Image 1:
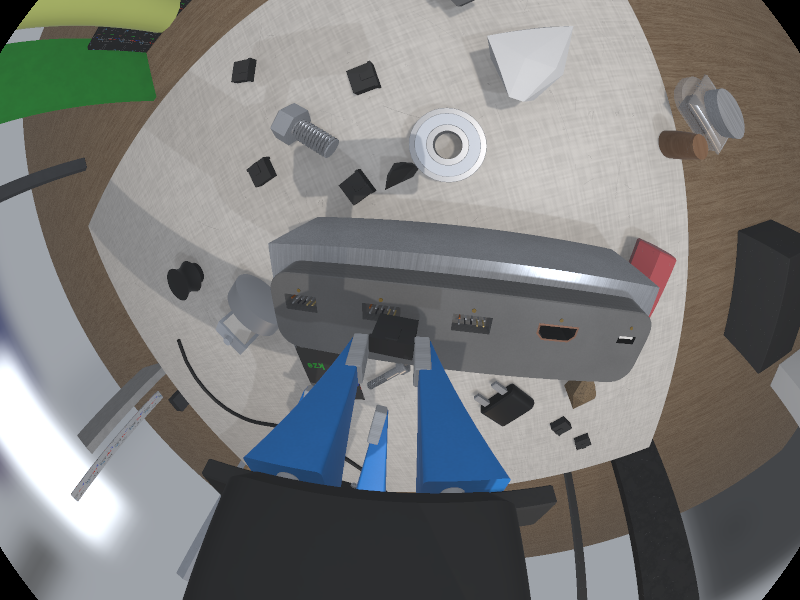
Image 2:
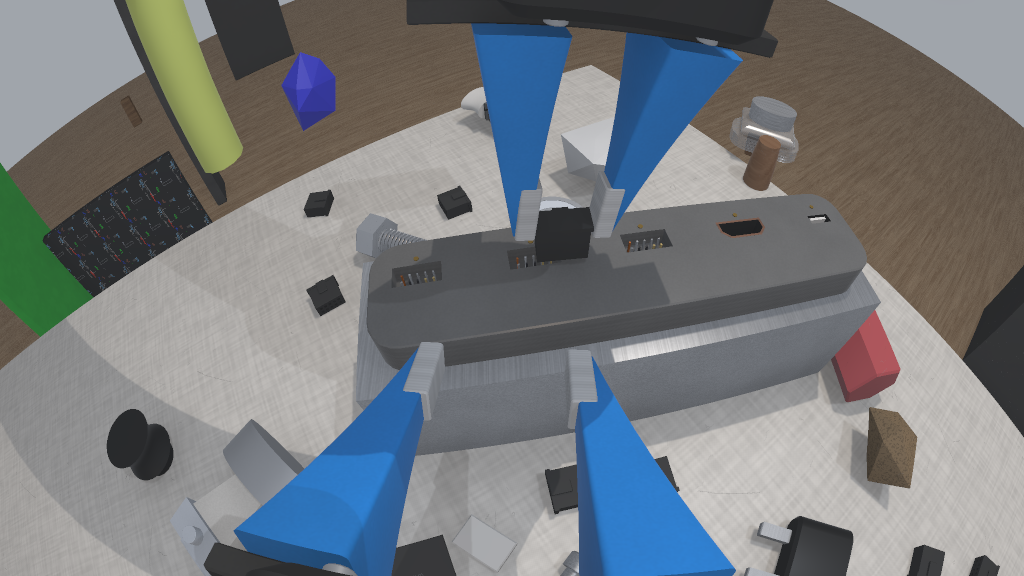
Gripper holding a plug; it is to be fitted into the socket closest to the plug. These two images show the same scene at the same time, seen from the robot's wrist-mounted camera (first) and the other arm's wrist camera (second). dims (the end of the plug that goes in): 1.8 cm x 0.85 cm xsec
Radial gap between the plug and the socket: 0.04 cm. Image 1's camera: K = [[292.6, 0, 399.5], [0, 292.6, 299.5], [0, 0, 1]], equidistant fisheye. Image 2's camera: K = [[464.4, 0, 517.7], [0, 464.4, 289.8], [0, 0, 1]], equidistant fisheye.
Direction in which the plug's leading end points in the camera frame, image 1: [0.20, -0.56, 0.81]
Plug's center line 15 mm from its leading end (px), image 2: (562, 224)
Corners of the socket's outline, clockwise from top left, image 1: (361, 302), (400, 307), (399, 324), (362, 319)
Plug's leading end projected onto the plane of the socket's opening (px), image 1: (400, 319)

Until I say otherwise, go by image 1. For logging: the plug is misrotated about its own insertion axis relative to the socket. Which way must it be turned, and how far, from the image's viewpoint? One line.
counterclockwise 4 degrees

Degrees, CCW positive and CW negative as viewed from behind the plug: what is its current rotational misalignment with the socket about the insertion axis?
-4°
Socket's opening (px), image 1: (380, 313)
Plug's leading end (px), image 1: (398, 323)
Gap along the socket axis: 3.3 mm
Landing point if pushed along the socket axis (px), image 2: (560, 256)

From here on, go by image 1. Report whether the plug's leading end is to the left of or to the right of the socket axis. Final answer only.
Right

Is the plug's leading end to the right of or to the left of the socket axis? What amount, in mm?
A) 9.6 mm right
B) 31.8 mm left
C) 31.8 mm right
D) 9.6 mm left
A
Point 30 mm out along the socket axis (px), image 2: (531, 193)
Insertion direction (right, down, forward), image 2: [0.05, 0.60, 0.80]
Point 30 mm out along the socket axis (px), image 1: (362, 351)
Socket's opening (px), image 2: (534, 256)
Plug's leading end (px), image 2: (560, 250)

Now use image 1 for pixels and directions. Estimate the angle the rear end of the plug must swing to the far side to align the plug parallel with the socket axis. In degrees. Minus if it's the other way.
-6
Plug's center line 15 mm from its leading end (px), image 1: (391, 344)
